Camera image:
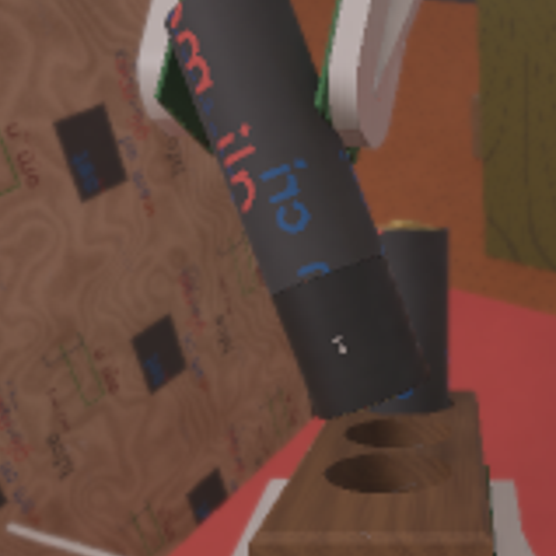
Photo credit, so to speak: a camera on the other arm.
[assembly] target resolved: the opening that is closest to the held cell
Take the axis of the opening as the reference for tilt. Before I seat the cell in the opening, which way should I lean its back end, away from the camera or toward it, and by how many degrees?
Toward the camera, by 6 degrees.

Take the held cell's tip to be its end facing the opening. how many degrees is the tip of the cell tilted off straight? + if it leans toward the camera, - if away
+6°

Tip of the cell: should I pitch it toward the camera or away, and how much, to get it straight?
Away, 6°

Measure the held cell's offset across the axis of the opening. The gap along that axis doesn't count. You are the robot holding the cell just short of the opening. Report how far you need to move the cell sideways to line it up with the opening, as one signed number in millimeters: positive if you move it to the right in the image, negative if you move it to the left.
+2 mm

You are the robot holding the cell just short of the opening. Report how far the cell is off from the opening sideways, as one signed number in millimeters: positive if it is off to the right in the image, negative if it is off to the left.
-2 mm

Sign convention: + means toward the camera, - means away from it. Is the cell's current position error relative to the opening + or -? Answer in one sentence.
The error is +.

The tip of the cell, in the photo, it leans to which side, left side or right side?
right

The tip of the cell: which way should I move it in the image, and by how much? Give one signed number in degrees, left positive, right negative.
20°

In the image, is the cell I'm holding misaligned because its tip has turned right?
Yes
